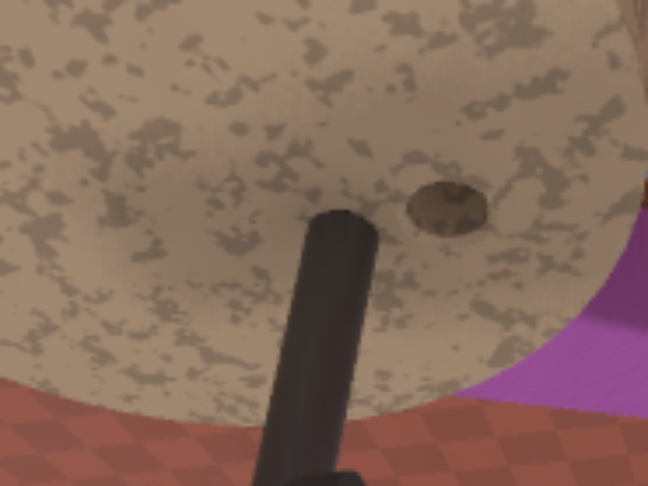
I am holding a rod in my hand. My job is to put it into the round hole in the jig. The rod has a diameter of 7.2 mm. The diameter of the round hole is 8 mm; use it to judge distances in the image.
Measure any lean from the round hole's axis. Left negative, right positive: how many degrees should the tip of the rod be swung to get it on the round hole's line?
-5°
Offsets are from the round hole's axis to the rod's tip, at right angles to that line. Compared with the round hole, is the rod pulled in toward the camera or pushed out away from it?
Pushed out
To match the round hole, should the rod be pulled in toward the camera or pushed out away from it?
Pulled in
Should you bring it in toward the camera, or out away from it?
In toward the camera
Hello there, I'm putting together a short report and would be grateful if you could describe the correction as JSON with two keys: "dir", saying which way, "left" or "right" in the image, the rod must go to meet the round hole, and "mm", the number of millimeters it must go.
{"dir": "right", "mm": 9.8}
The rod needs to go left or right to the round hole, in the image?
Right
